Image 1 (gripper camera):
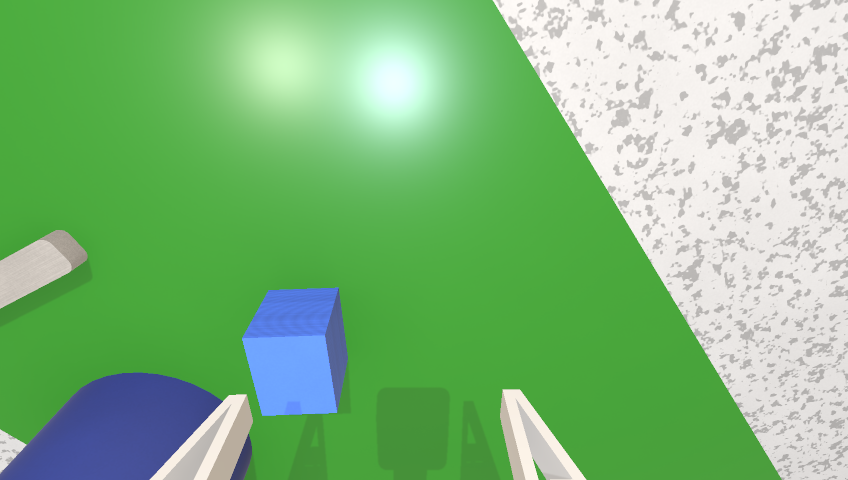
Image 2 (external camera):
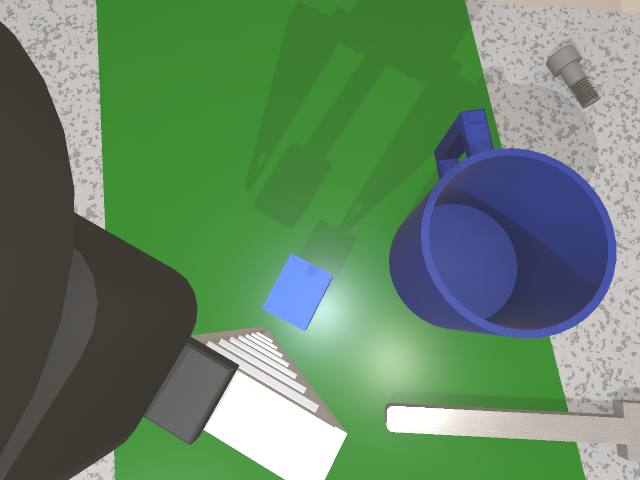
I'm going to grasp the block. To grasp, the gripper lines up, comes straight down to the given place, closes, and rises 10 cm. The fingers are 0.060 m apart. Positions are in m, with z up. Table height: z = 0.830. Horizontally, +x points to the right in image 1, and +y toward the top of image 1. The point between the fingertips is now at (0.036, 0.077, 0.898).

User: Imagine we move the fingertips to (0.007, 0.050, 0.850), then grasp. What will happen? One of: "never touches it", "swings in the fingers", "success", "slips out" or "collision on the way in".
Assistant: success

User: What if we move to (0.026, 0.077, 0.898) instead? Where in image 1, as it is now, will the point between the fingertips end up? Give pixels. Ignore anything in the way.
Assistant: (334, 407)

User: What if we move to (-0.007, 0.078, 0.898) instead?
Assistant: (194, 406)

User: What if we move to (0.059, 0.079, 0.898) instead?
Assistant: (472, 399)
